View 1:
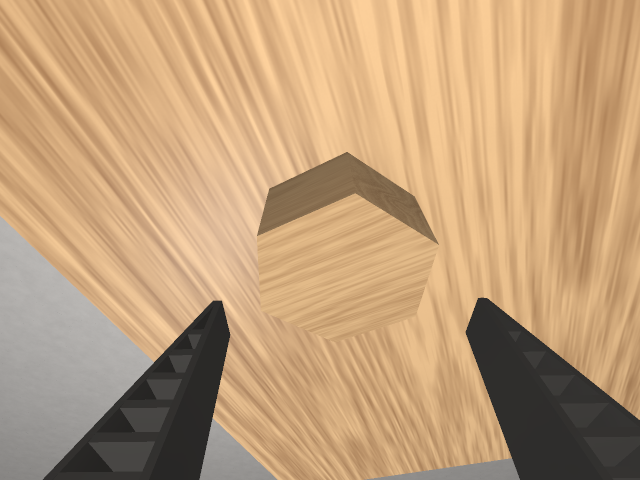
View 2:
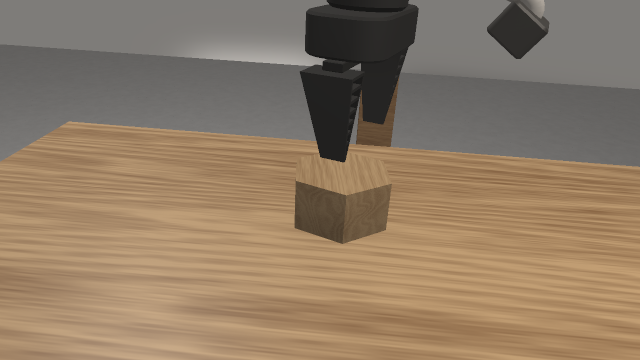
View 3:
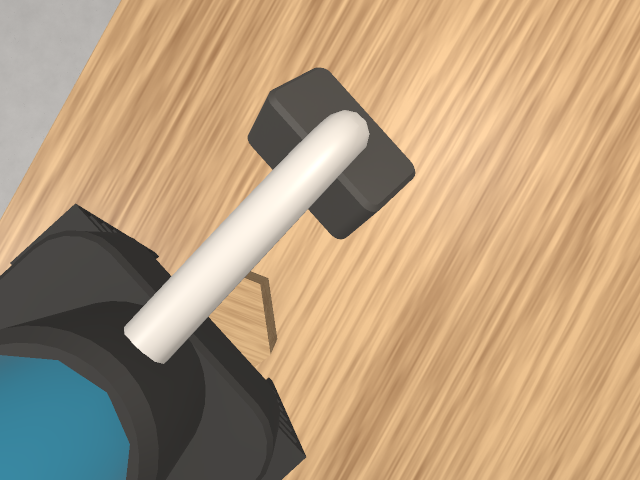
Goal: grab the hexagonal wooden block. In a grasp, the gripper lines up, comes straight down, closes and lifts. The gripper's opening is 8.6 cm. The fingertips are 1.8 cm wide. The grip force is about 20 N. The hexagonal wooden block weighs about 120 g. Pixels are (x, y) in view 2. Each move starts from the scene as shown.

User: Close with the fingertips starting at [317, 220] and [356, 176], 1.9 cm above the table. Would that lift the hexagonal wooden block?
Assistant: Yes

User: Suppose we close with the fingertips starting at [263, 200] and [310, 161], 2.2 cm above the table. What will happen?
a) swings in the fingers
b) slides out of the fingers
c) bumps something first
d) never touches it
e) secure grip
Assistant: b

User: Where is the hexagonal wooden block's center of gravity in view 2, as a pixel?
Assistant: [340, 193]

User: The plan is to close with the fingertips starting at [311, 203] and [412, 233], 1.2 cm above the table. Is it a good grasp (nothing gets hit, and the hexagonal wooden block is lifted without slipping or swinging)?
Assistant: No

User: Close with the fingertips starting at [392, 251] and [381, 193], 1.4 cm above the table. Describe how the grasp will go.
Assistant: A finger hits the hexagonal wooden block on the way in.

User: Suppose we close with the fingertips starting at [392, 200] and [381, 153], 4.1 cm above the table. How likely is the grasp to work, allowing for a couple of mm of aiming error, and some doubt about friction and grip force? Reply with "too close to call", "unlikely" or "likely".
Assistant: too close to call

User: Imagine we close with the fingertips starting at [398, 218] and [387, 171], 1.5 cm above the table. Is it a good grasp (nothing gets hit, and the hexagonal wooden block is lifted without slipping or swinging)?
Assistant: No.

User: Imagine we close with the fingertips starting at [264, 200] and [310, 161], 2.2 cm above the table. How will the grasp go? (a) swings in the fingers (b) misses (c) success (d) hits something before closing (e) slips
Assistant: e

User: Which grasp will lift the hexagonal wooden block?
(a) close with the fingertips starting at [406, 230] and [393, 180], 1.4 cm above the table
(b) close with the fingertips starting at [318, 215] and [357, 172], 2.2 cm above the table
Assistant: (b)
